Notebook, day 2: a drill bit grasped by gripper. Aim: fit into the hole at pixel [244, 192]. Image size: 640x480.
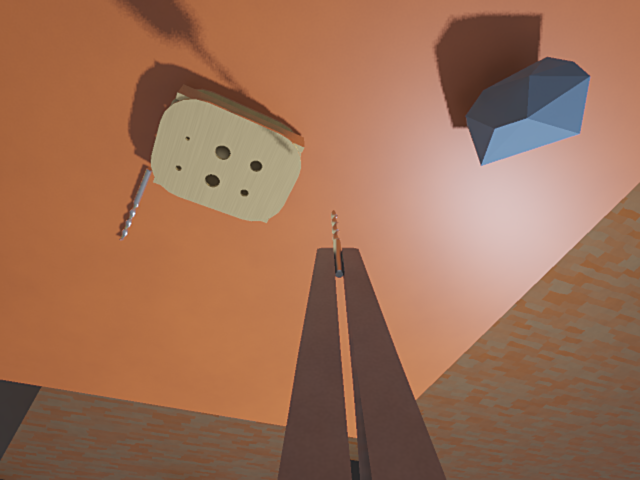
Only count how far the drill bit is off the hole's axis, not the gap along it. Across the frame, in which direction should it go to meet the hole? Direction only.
left

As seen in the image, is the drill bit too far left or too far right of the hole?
Too far right

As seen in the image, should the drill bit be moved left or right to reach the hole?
Left

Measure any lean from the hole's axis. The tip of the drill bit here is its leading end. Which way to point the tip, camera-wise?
Toward the camera.

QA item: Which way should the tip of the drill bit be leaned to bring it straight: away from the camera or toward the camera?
The tip should be leaned 11° toward the camera.

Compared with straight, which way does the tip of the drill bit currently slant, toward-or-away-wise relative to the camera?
Away from the camera

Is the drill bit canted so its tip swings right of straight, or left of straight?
Right

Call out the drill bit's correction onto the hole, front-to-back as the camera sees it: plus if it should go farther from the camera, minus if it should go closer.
+7.5 mm
